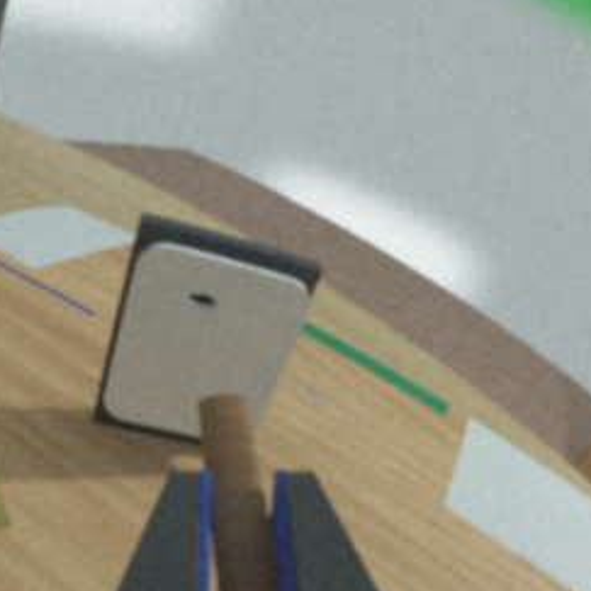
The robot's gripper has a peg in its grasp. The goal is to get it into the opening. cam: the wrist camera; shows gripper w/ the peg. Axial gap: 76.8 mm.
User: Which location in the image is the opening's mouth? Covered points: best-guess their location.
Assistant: (202, 301)
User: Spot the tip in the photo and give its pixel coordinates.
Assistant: (223, 402)
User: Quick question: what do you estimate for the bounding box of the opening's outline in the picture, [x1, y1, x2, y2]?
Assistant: [187, 293, 217, 309]
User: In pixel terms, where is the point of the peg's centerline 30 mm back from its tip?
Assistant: (246, 570)
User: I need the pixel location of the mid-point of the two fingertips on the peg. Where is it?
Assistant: (240, 494)
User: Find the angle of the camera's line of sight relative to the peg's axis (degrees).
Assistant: 48.4 degrees
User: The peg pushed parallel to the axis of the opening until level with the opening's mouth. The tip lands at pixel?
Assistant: (212, 247)
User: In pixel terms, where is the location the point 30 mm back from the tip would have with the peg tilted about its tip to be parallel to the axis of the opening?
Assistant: (232, 541)
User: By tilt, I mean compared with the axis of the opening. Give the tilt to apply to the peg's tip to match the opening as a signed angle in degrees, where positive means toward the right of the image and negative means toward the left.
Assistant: +3.5°
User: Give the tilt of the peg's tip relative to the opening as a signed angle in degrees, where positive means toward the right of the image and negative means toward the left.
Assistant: -3.5°
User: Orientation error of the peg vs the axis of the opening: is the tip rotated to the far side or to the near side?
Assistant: near side
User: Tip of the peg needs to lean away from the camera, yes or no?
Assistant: Yes
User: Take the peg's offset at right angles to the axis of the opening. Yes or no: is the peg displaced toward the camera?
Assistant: Yes
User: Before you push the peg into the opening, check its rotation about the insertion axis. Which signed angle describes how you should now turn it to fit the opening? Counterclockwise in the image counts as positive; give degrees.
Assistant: -17.4°
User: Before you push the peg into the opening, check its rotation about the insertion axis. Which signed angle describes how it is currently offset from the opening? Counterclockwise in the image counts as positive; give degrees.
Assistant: +17.4°
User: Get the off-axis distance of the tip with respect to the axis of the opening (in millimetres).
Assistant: 17.1 mm
